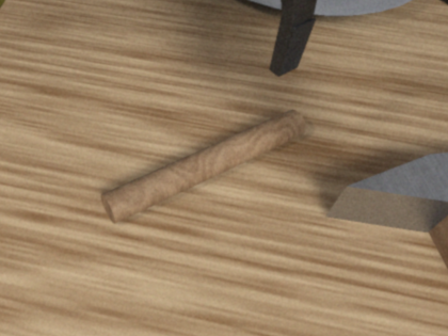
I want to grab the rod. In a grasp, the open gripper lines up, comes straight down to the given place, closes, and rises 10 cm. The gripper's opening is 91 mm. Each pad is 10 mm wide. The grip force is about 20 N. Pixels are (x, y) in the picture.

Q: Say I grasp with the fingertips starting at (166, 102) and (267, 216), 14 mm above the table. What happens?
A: It slips out of the fingers as they lift.
